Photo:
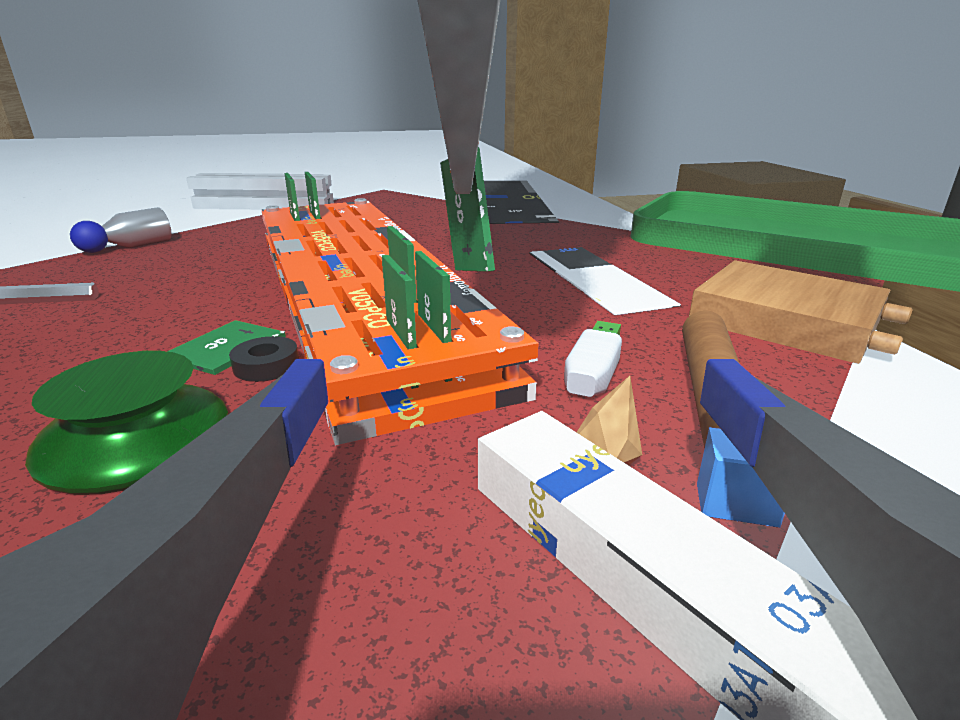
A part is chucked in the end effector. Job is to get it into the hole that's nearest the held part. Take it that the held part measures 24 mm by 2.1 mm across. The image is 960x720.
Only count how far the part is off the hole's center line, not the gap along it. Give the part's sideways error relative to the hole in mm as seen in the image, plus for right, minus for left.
+2.6 mm
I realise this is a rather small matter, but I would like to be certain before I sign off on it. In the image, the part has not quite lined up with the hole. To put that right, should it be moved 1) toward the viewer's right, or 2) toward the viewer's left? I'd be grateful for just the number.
2
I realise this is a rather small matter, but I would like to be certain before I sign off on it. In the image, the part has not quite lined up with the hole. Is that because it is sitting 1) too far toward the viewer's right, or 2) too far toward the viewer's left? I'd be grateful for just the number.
1
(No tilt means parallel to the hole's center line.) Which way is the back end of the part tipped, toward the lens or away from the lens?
Away from the lens
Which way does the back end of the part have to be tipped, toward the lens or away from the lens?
Toward the lens
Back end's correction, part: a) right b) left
a
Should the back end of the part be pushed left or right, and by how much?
Right, 7°
